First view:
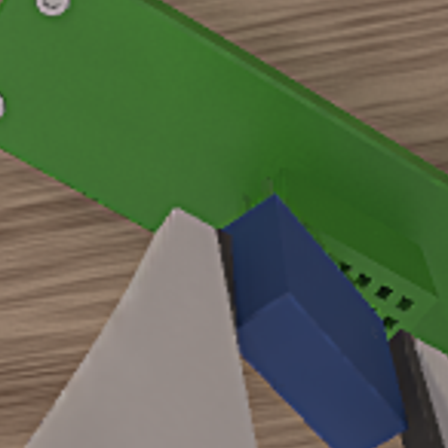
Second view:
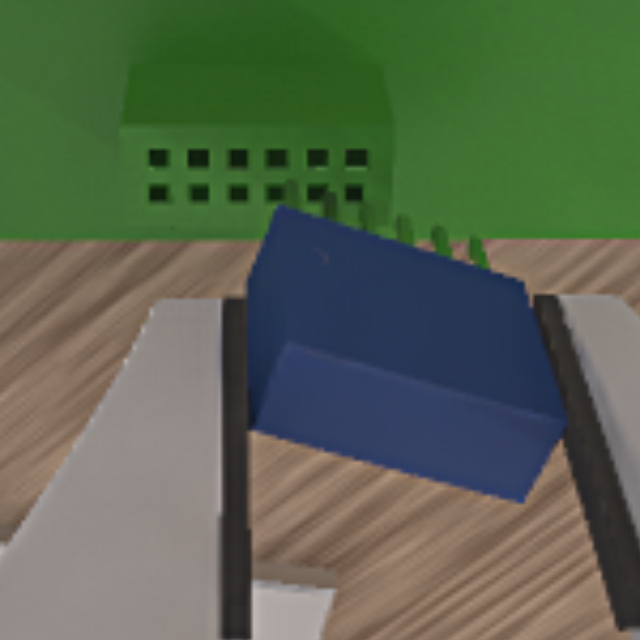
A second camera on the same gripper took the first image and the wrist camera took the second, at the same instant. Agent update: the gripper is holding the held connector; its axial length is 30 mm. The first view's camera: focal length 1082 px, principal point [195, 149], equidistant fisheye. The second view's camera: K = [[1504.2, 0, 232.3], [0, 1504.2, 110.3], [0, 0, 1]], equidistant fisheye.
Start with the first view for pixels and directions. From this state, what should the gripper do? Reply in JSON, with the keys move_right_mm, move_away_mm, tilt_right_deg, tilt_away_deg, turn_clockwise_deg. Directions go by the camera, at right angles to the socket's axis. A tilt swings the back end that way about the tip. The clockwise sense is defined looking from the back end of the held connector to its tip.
{"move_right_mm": 4.8, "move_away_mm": 10.1, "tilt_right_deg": 0, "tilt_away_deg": 0, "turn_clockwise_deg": -20}

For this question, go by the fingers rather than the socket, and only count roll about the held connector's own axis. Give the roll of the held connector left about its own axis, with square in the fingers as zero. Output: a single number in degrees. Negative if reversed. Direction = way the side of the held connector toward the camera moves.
-20
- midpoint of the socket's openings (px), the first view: [344, 285]
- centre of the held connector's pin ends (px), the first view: [297, 239]
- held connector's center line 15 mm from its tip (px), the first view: [307, 305]
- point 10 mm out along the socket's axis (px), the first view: [353, 328]
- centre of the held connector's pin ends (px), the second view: [376, 230]
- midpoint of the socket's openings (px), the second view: [257, 177]
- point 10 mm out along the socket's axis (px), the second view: [259, 232]
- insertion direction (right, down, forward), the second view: [0.00, -0.42, 0.91]
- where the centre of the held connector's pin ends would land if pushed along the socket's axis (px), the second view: [373, 214]
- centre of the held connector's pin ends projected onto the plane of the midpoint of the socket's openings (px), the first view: [295, 227]
